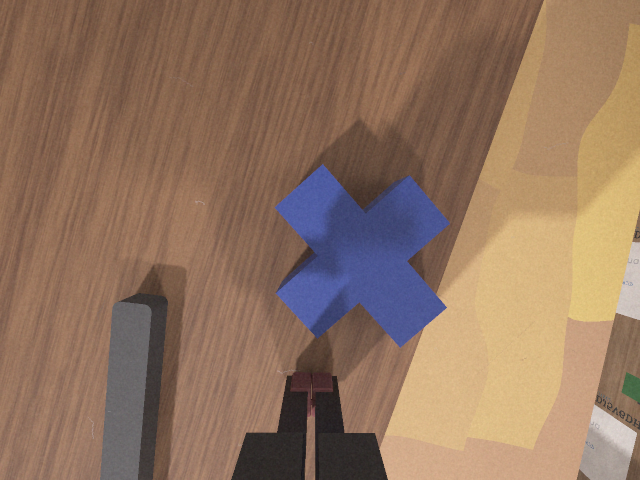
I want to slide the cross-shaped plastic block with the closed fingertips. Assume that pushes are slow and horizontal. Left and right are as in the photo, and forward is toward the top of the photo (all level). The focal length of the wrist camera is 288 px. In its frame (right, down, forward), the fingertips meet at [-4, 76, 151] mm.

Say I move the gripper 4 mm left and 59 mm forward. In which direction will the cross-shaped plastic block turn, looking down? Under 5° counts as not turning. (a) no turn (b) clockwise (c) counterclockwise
b

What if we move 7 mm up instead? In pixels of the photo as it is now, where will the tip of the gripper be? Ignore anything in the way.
[311, 393]
